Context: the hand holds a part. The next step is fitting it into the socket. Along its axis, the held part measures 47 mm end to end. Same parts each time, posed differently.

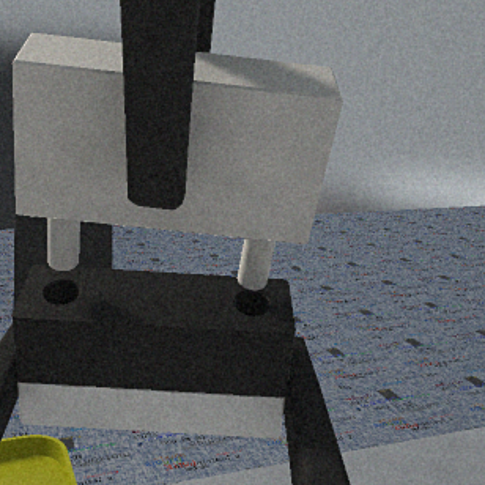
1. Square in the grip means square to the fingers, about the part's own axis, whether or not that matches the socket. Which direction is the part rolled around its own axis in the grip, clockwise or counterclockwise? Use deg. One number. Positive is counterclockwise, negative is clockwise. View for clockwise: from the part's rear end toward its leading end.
8
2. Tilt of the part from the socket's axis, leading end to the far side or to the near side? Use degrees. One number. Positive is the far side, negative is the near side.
5
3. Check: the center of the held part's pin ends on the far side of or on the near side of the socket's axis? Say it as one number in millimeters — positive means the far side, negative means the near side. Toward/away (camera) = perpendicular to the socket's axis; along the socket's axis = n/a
3.2
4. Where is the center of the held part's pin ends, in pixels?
[158, 272]
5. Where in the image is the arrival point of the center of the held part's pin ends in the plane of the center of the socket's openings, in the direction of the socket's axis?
[157, 286]

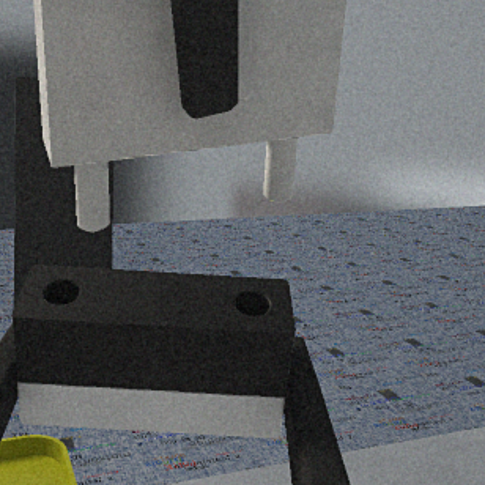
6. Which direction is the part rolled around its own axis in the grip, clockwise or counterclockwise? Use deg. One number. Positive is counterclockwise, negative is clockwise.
-3
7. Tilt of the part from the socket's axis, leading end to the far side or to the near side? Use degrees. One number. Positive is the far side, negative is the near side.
-3
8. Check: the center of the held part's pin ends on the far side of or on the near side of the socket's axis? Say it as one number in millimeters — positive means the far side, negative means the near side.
5.6
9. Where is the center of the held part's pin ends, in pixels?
[190, 210]
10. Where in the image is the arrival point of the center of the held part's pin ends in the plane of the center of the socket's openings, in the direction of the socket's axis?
[186, 280]

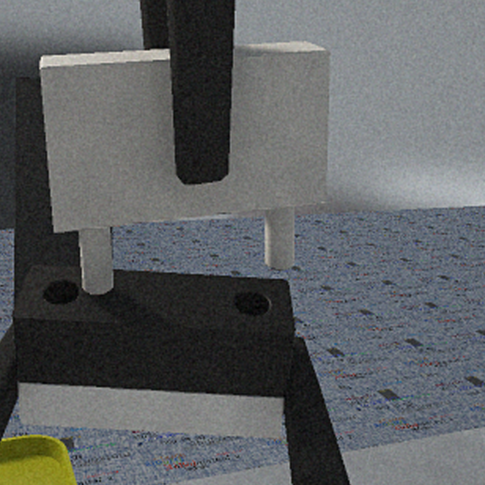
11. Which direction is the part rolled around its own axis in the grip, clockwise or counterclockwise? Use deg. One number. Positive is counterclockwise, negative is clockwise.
-5
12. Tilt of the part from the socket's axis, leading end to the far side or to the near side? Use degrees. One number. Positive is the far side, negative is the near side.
-10
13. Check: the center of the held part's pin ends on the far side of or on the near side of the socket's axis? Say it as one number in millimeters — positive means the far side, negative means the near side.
5.2
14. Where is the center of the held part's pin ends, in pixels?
[191, 276]
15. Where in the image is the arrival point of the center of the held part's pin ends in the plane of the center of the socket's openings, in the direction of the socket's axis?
[191, 281]

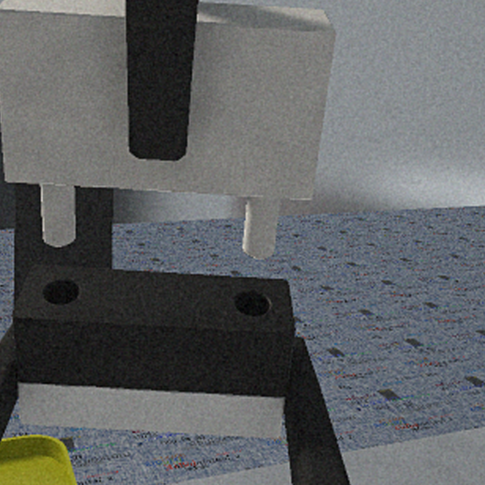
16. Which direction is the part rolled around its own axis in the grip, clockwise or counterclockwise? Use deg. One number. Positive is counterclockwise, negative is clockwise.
0
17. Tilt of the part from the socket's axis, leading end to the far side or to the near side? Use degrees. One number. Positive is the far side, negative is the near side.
0
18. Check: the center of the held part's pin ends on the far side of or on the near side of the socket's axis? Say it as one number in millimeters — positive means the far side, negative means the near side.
0.0
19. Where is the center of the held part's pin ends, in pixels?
[159, 245]
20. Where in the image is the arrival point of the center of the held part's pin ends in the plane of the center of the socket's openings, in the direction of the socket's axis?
[157, 297]

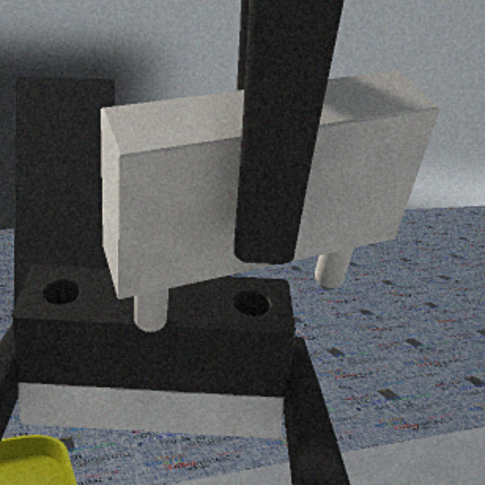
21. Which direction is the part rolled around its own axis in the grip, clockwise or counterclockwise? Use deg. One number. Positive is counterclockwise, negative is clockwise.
21
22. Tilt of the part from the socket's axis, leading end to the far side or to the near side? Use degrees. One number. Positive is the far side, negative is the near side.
11
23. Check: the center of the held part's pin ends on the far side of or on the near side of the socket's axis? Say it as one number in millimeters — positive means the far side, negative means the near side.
-0.3
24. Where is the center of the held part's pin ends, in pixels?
[243, 298]
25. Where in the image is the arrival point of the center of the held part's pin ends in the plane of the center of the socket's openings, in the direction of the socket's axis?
[243, 304]

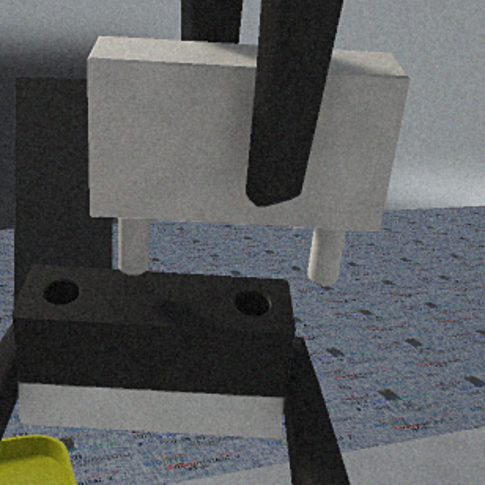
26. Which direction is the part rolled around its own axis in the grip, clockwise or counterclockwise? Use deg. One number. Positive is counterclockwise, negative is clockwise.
-29
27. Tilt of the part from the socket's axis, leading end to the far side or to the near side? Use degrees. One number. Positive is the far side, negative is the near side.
0
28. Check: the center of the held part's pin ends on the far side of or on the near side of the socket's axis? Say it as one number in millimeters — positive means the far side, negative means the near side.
3.5
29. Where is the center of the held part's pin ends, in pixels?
[228, 272]
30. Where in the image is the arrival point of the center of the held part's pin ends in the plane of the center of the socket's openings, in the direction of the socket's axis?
[226, 289]

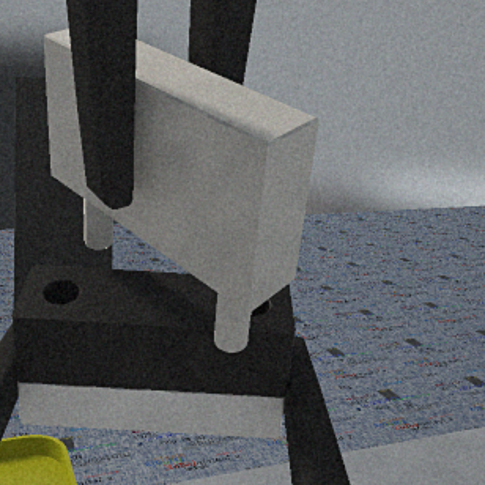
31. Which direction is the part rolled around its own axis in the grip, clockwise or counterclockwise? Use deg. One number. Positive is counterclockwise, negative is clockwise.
12
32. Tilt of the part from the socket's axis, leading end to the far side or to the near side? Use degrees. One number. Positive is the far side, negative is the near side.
2
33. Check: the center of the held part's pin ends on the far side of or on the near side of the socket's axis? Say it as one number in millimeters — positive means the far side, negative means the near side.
-0.4
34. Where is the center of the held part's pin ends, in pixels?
[159, 288]
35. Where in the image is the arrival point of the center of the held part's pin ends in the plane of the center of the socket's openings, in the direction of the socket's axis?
[158, 298]

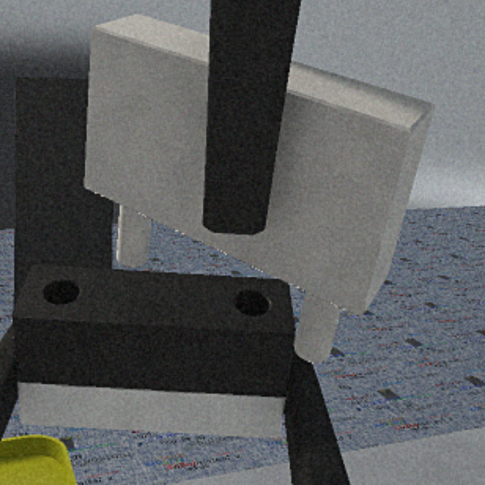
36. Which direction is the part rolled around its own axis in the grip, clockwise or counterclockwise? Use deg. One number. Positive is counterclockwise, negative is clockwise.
-31
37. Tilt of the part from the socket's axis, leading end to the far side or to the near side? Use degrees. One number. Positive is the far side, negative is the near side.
0
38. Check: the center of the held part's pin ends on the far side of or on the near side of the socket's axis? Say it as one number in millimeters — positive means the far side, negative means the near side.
-10.2
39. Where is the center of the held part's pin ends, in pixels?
[215, 302]
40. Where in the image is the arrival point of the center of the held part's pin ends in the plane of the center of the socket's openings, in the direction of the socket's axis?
[212, 336]
